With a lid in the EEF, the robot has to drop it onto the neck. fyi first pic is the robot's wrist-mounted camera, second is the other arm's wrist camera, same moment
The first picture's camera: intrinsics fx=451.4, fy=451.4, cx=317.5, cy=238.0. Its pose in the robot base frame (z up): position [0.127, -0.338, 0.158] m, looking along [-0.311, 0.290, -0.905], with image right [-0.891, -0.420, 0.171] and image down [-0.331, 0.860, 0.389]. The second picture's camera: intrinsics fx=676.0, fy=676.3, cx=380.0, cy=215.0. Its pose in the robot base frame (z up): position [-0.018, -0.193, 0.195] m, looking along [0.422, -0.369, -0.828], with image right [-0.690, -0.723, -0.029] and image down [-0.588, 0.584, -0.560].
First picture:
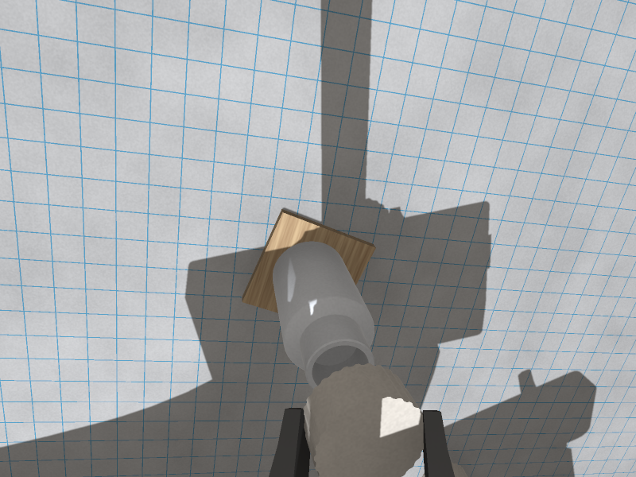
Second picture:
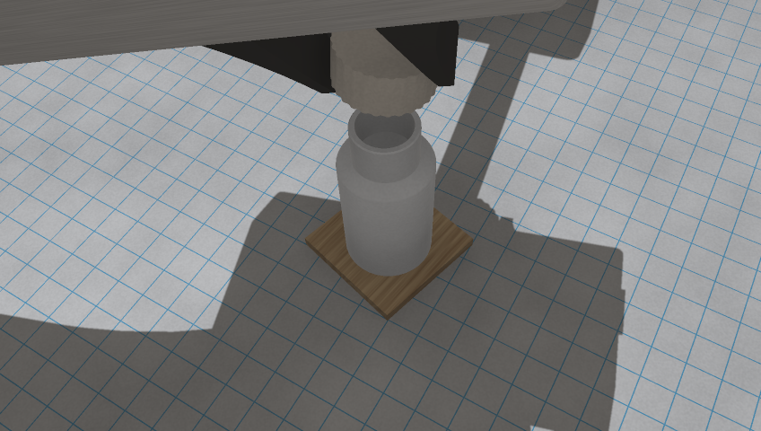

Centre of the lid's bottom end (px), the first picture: (355, 409)
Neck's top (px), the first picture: (340, 369)
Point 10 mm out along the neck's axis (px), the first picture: (349, 394)
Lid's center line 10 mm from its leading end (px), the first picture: (369, 440)
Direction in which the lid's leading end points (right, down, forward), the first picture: [-0.25, -0.34, 0.91]
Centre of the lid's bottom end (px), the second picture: (384, 77)
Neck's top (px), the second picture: (384, 124)
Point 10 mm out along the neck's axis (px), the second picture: (383, 98)
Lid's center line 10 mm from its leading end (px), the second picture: (386, 45)
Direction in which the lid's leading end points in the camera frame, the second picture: [-0.06, 0.57, 0.82]
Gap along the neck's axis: 16 mm
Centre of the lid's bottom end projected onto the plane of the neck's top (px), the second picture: (385, 122)
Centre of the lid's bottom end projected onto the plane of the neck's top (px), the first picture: (340, 366)

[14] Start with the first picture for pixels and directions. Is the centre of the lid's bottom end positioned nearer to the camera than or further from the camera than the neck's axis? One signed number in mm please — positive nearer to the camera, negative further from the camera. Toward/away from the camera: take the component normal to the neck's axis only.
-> +1

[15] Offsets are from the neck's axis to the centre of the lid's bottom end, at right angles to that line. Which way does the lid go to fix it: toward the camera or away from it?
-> Away from the camera, 1 mm.

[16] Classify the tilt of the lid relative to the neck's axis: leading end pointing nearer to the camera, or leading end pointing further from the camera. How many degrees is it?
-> 1.4 degrees further

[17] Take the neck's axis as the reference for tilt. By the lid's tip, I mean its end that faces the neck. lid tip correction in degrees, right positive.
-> 5.0

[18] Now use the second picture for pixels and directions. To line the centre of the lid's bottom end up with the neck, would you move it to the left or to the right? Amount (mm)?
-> 0 mm
